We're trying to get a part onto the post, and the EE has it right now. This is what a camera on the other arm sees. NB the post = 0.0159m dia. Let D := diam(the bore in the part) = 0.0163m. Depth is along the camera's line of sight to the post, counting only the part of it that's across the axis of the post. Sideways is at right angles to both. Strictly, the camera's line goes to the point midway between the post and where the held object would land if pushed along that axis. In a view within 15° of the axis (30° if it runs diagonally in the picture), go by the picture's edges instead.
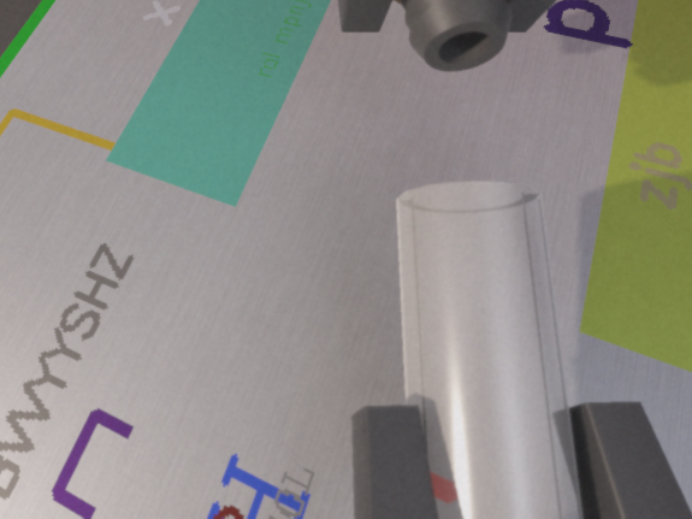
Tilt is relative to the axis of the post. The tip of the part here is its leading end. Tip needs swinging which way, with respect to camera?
Away from the camera.
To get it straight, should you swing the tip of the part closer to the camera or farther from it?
farther
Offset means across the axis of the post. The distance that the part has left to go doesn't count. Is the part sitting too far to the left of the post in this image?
Yes
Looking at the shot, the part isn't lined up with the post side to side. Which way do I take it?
Right
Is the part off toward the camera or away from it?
away
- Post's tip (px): (464, 48)
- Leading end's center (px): (465, 198)
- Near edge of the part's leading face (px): (457, 180)
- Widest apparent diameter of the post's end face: 85 px
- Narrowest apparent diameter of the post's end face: 45 px
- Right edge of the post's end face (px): (506, 36)
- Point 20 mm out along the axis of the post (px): (493, 156)
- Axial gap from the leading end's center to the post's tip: 21.9 mm
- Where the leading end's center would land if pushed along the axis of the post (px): (439, 85)
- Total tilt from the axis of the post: 11°
